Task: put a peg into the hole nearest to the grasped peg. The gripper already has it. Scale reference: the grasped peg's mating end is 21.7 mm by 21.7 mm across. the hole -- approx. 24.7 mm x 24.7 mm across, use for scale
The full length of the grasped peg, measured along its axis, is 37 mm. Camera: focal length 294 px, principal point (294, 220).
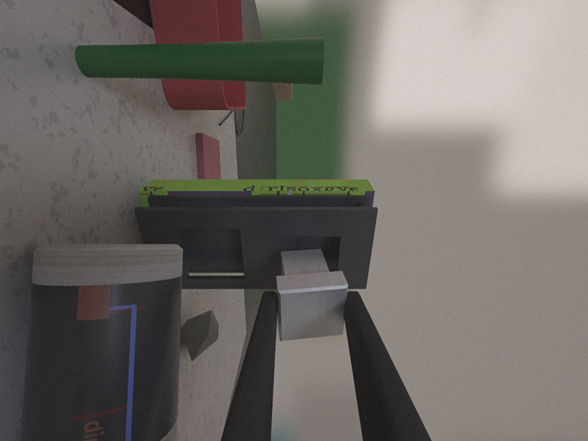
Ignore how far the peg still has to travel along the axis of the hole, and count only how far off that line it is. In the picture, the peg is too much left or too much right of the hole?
Too much left
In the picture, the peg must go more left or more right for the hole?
More right
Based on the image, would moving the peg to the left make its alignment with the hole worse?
Yes
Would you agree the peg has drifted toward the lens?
No
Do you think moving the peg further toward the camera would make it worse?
No
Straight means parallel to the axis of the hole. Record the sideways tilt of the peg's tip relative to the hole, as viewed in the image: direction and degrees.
Left, 7.2°
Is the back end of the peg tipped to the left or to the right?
right
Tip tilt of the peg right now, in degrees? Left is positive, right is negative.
+7.2°
